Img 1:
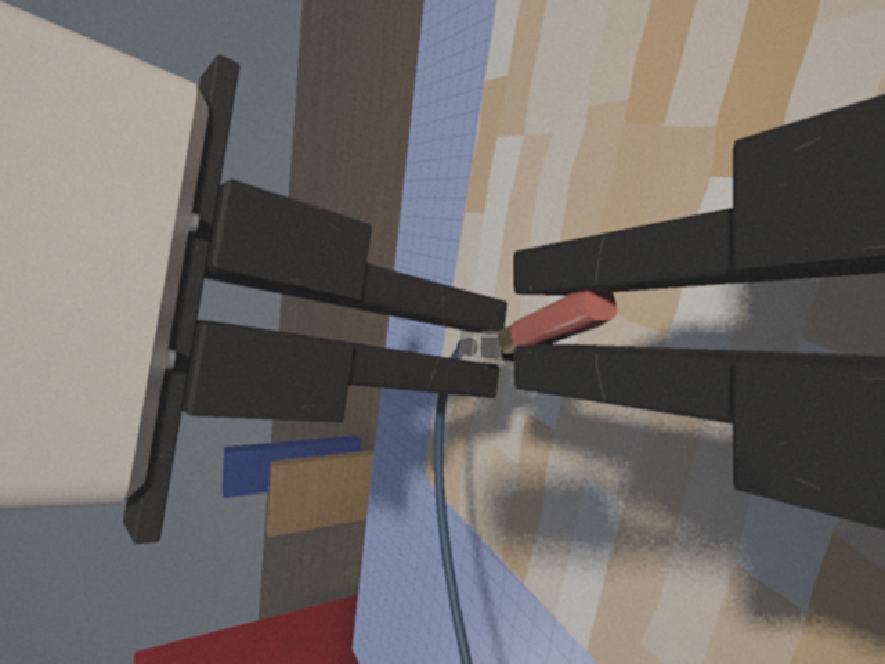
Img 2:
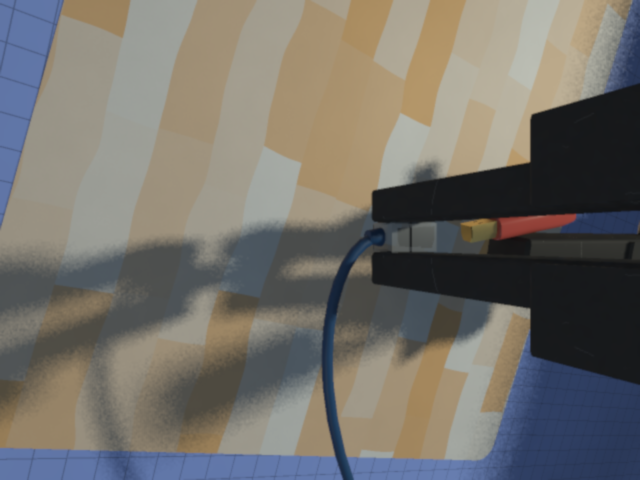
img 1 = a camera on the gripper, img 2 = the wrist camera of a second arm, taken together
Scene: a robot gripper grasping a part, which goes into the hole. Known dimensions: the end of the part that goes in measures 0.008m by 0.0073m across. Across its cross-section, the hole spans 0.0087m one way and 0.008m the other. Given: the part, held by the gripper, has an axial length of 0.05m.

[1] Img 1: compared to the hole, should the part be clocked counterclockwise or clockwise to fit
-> clockwise

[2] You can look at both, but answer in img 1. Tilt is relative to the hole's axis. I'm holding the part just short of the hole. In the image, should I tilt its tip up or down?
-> Up

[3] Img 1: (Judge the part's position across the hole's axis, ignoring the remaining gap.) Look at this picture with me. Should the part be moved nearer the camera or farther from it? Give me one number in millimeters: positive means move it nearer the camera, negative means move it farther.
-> -10.8 mm

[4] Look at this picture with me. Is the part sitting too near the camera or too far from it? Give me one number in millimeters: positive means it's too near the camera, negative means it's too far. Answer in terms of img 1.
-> +10.8 mm

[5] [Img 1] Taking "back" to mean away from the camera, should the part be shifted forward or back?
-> back

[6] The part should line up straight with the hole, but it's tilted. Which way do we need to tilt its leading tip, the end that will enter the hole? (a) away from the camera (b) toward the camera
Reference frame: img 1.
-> b

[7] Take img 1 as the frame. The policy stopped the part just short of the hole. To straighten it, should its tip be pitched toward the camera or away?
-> Its tip should be pitched toward the camera.

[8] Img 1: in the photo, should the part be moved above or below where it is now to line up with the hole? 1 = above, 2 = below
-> 2

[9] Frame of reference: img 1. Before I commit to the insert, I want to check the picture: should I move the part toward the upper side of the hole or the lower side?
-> Move it toward the lower side in the picture.
